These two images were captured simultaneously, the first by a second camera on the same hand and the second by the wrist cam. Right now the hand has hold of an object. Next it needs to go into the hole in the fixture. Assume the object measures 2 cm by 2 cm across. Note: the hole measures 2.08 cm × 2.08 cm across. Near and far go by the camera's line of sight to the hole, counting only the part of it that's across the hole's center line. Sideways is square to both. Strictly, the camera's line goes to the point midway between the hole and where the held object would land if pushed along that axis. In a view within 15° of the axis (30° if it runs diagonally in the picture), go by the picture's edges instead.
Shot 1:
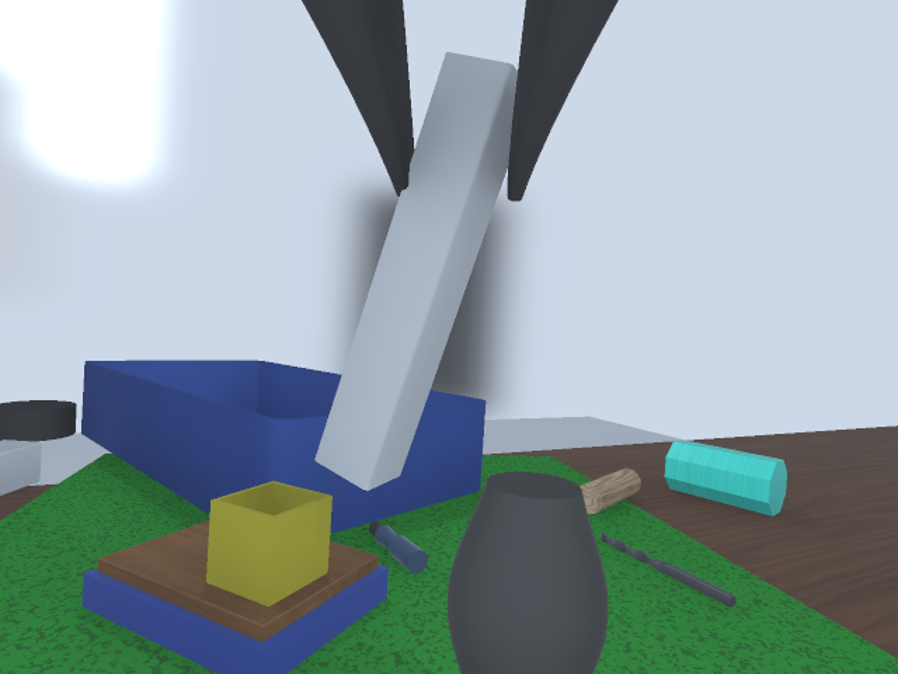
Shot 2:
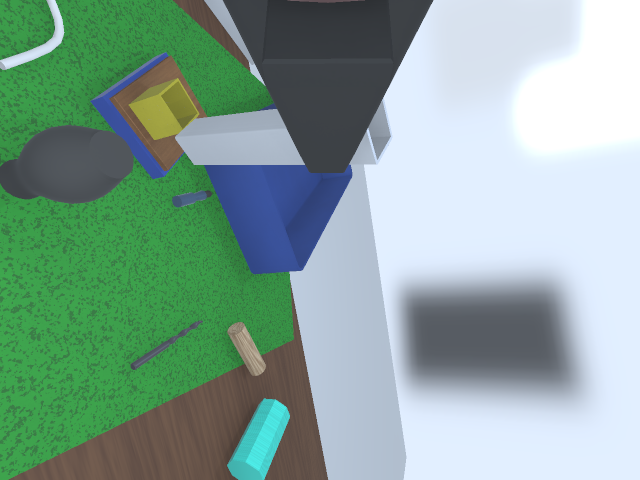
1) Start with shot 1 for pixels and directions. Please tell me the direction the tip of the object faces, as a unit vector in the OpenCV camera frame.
[-0.33, 0.93, 0.15]
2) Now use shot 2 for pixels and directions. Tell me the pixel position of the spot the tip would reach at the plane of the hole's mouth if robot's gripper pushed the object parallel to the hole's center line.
(185, 144)
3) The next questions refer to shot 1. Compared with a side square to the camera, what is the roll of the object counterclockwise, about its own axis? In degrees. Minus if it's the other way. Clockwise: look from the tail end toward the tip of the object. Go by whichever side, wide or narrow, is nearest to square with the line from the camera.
-28
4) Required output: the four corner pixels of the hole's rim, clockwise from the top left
(218, 499), (273, 482), (325, 495), (273, 515)
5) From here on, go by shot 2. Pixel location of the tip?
(195, 142)
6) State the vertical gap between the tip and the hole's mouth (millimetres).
8.1
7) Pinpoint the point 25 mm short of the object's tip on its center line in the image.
(224, 140)
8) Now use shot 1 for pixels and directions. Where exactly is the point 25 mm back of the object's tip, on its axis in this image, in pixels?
(384, 391)
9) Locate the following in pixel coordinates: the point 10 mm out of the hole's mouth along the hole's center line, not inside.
(275, 463)
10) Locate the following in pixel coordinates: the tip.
(358, 467)
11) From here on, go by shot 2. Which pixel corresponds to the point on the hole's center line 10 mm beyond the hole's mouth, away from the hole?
(193, 100)
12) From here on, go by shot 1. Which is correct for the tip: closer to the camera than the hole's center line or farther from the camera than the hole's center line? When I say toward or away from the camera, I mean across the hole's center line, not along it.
farther
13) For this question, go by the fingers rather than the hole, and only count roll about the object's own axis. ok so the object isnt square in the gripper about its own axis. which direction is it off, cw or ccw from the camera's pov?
cw
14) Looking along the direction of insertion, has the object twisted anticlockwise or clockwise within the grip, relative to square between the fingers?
clockwise
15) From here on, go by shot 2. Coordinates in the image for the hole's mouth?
(180, 105)
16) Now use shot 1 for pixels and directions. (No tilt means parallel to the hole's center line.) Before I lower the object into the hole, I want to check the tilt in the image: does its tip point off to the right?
No
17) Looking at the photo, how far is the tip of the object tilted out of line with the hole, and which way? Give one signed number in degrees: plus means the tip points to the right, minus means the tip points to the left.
-13°
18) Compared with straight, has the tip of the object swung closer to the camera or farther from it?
farther
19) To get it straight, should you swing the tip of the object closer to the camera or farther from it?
closer
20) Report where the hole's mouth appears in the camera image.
(273, 497)
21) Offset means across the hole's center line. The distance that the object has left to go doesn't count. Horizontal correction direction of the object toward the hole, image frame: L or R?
L
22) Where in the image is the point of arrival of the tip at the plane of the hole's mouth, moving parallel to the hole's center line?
(357, 494)
